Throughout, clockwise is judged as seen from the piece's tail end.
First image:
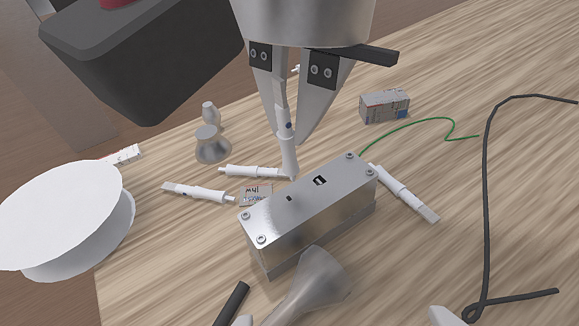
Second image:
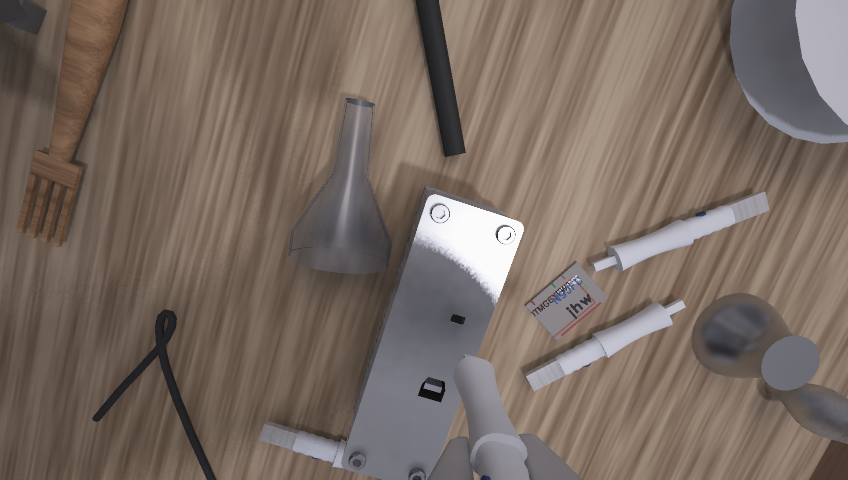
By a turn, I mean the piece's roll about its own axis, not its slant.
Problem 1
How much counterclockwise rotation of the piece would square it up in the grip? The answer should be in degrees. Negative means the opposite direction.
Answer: 19
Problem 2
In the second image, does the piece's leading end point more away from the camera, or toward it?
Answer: Away
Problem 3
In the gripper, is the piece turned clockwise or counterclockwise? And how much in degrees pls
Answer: 19° clockwise
